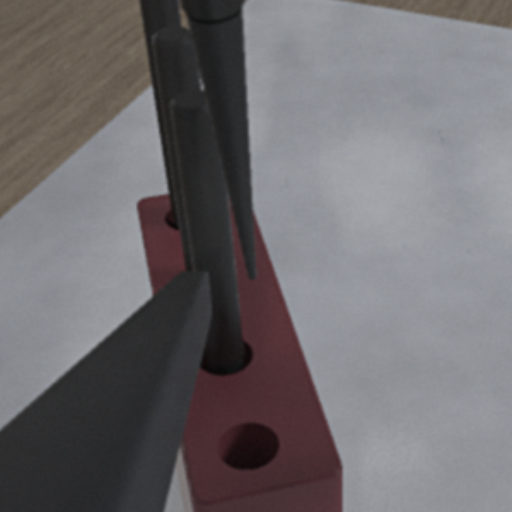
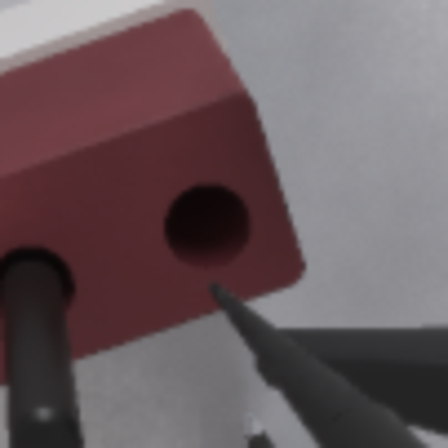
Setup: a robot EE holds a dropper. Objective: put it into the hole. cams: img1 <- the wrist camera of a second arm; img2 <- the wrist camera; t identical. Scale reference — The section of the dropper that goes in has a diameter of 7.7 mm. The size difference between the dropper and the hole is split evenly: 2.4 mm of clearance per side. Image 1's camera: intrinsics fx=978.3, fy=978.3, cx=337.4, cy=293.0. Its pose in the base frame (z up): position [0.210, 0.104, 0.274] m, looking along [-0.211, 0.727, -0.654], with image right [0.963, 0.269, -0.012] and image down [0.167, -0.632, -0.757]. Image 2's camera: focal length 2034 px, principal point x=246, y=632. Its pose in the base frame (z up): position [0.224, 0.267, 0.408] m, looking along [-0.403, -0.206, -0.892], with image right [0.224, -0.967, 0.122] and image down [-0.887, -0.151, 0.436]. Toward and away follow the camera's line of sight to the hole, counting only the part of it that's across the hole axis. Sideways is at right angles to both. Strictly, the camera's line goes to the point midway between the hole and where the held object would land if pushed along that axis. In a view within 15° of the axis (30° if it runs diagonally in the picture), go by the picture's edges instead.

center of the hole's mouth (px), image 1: x=248, y=445
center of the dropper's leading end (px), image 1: x=252, y=276
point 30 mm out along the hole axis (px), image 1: x=236, y=336
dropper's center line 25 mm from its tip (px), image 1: x=237, y=171
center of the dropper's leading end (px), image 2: x=213, y=287
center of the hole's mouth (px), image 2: x=207, y=226
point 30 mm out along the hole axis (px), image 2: x=231, y=286
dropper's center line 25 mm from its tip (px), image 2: x=273, y=350
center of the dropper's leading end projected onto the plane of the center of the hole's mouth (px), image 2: x=182, y=205
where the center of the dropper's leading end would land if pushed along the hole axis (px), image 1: x=266, y=432
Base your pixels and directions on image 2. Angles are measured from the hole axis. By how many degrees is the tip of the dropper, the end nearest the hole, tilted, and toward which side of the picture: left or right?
9° to the left
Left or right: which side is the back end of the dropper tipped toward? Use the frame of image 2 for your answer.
Right
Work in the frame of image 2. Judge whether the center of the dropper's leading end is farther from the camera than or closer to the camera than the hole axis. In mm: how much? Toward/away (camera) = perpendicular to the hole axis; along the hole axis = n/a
4.2 mm closer
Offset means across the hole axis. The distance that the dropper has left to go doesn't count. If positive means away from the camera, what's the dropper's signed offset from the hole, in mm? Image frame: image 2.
-4.2 mm
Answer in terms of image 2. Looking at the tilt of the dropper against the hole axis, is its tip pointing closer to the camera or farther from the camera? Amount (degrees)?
4° closer
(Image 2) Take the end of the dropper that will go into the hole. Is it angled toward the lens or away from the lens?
Toward the lens
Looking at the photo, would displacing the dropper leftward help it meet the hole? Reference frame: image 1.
Yes
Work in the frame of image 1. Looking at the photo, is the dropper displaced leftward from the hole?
No
